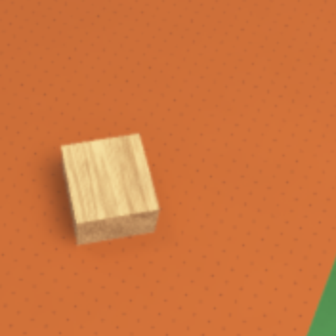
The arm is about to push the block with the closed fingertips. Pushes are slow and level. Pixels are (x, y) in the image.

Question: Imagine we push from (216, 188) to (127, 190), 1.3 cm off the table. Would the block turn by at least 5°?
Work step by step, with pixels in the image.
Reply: In the image, it goes mostly left.
The center of mass is at (108, 189).
The push's line passes through the center of mass.
Pushing left, through the center of mass, slides it with almost no turn.
Answer: No
